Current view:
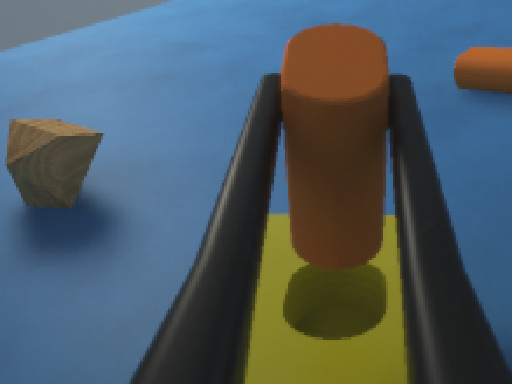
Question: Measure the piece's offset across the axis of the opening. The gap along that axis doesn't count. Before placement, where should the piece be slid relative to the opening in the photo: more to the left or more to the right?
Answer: It should be slid more to the left.
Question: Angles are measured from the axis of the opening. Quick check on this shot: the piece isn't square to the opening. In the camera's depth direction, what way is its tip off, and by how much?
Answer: Away from the camera, 13°
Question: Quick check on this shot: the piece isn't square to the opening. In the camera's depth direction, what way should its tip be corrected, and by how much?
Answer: Toward the camera, 13°
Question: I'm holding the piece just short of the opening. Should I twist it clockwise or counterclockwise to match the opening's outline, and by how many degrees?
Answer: Clockwise, 3 degrees.
